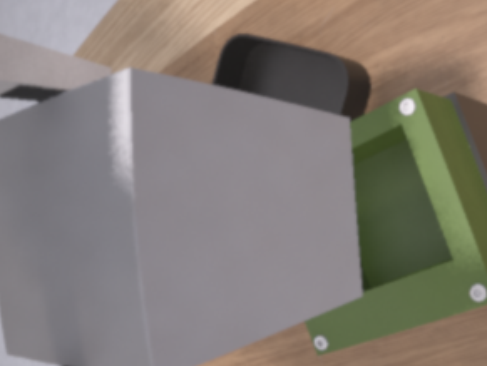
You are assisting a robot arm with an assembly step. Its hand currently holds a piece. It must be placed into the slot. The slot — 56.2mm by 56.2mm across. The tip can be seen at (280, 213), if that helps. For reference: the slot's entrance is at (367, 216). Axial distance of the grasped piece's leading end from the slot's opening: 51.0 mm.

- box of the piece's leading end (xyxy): [211, 118, 363, 296]
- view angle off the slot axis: 29 degrees
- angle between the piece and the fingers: 0 degrees
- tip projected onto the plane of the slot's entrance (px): (357, 202)
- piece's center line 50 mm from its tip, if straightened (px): (165, 229)

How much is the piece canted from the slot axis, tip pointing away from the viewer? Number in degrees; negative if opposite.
+5

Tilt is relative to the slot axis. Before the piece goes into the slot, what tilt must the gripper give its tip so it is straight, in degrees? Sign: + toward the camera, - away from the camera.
+5°

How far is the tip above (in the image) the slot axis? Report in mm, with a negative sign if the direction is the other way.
+6

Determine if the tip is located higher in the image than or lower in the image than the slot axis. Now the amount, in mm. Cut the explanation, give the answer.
higher, 6 mm

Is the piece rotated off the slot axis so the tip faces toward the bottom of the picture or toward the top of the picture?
down

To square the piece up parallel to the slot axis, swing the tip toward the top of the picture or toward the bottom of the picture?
up

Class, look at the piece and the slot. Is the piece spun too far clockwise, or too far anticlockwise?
clockwise

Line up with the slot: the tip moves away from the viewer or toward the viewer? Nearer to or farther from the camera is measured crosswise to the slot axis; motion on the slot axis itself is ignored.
toward
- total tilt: 5 degrees
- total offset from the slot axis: 7 mm
